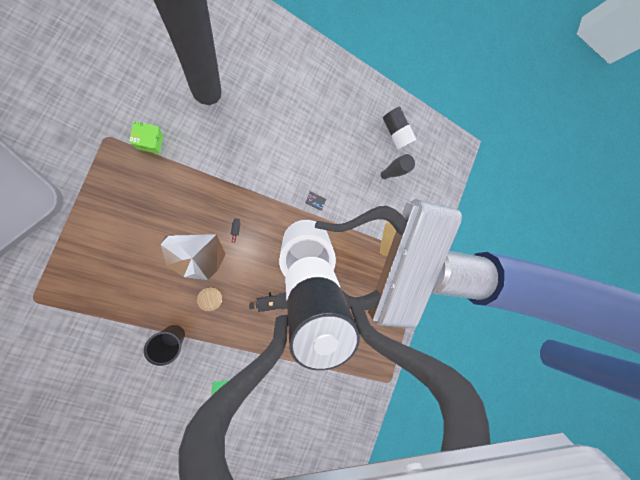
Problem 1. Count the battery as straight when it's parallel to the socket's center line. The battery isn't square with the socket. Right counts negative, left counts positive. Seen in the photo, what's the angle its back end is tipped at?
-4°
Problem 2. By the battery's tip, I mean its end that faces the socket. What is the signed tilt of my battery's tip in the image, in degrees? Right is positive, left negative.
-4°
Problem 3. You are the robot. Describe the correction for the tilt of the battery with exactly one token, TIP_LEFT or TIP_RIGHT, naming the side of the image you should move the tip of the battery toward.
TIP_RIGHT
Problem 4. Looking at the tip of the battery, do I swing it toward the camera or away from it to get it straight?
Away
